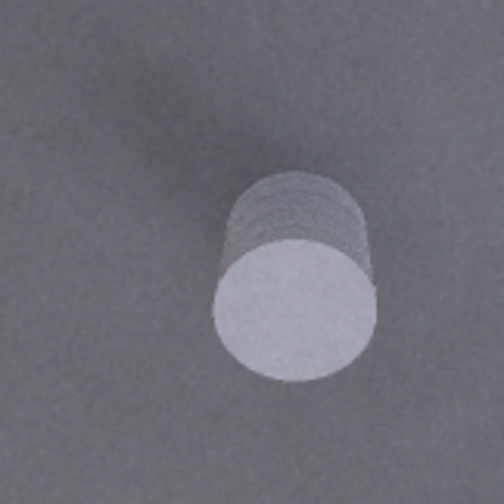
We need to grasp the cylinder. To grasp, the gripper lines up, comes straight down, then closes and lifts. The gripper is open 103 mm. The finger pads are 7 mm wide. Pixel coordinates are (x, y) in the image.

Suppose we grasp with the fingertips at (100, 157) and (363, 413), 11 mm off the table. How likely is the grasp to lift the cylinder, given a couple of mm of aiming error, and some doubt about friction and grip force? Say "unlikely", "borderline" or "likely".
unlikely
